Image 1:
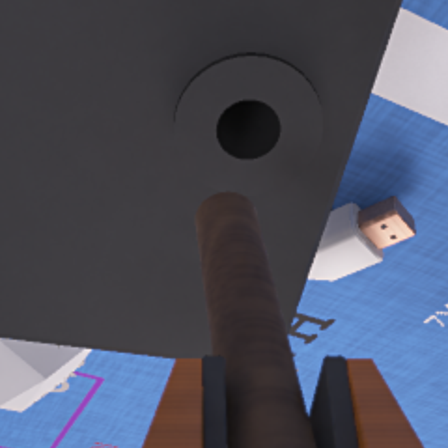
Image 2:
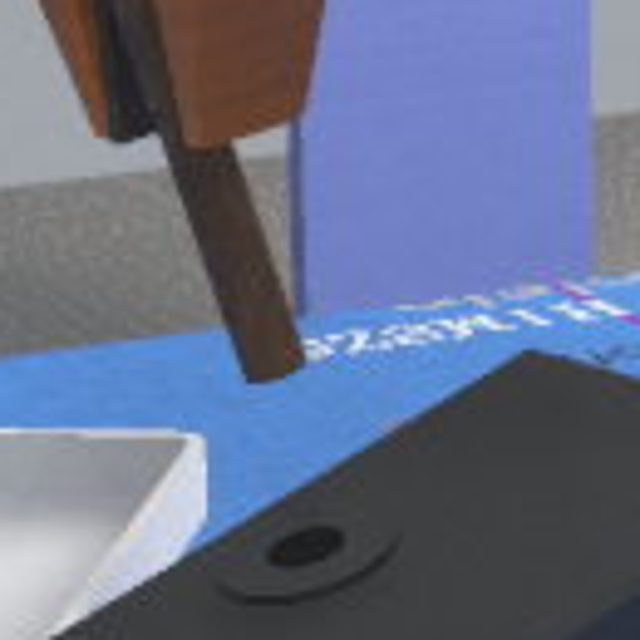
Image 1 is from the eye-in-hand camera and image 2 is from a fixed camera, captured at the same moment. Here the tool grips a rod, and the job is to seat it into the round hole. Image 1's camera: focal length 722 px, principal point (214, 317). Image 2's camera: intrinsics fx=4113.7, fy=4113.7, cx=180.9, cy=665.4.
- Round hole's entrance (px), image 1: (248, 130)
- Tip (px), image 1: (226, 219)
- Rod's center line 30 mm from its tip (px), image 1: (259, 392)
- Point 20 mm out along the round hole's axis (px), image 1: (257, 198)
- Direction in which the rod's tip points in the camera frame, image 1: [-0.09, -0.65, 0.76]
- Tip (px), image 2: (275, 368)
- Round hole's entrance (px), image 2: (305, 547)
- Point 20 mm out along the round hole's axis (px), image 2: (262, 402)
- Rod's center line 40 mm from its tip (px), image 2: (167, 55)
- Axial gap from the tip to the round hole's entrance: 25.1 mm
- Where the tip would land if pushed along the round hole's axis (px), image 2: (330, 552)
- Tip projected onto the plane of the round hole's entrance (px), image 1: (220, 129)
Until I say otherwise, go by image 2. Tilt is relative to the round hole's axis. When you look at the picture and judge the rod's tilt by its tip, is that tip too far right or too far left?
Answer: The tip is too far right.
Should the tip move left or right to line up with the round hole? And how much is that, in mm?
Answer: Left, 2.7 mm
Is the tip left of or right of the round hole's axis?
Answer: Right
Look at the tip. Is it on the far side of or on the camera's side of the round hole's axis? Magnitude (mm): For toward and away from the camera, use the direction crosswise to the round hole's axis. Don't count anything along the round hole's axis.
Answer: Camera's side, 3.3 mm
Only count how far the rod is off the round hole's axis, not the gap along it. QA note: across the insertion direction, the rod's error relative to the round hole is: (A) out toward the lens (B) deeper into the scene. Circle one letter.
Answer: A
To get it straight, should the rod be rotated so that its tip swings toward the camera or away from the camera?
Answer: Away from the camera
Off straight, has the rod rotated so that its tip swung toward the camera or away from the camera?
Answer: Toward the camera
